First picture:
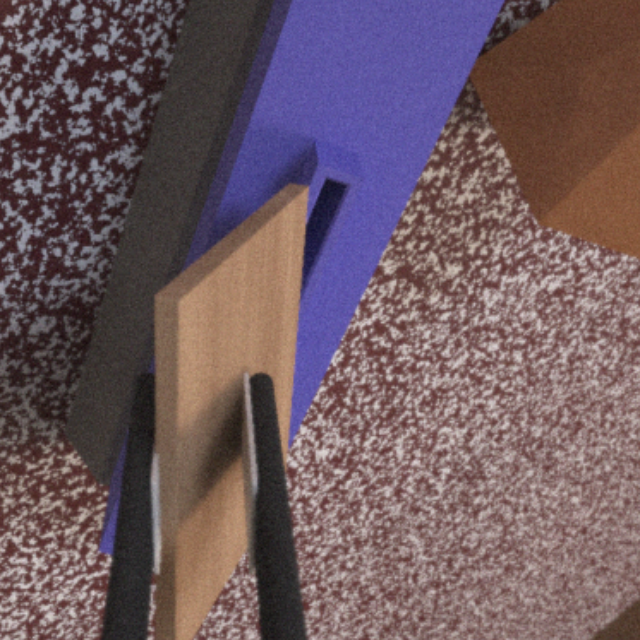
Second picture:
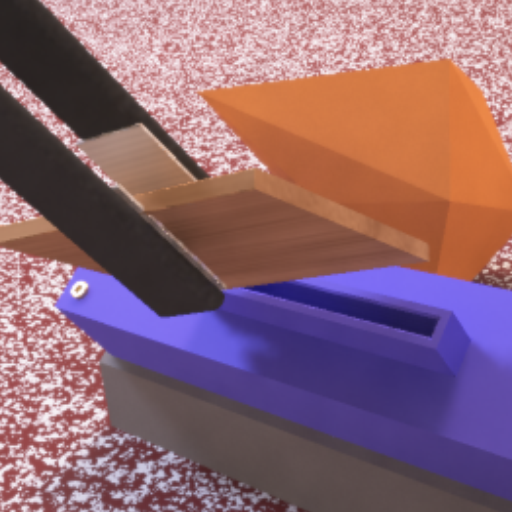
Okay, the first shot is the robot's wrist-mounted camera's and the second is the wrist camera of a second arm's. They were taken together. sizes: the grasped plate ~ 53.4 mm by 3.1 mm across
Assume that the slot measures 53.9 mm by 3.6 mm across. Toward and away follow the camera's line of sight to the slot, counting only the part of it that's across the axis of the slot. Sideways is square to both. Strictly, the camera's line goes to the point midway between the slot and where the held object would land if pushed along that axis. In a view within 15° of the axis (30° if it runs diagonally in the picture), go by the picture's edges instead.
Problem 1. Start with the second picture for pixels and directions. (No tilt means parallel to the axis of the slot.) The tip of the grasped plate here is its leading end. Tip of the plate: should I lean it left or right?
Left.

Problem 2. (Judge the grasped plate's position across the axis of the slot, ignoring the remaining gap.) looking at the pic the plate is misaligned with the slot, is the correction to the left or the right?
to the left

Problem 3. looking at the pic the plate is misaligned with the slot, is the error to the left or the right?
to the right

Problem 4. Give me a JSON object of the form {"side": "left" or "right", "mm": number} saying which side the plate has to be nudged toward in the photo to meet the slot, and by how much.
{"side": "left", "mm": 1.7}

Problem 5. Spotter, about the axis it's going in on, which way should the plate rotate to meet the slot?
Clockwise

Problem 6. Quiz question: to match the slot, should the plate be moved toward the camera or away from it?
Toward it

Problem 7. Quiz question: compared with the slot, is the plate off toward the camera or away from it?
Away from it

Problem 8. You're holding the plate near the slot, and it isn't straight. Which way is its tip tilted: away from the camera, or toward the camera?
away
